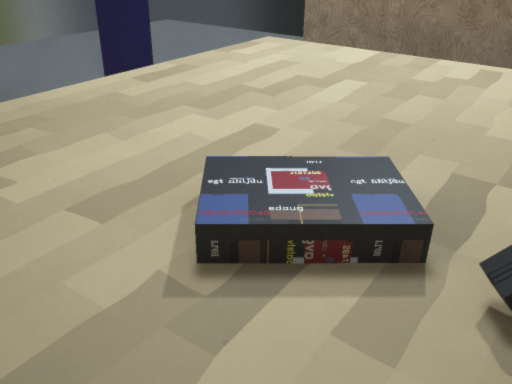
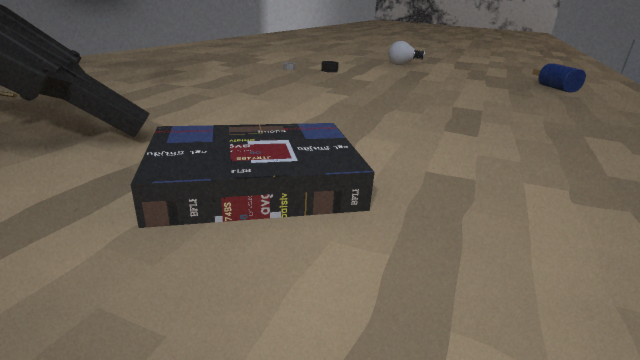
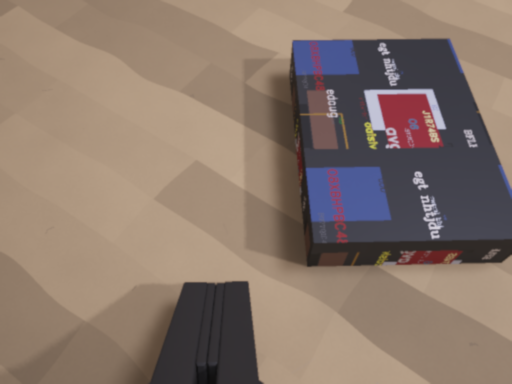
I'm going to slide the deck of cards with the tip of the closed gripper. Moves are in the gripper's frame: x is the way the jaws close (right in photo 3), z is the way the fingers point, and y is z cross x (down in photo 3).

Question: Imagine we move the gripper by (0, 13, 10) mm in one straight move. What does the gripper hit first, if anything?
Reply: The table

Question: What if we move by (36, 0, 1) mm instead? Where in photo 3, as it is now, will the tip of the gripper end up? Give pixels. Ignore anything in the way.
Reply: (338, 292)

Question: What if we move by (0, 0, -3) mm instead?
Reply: (216, 302)
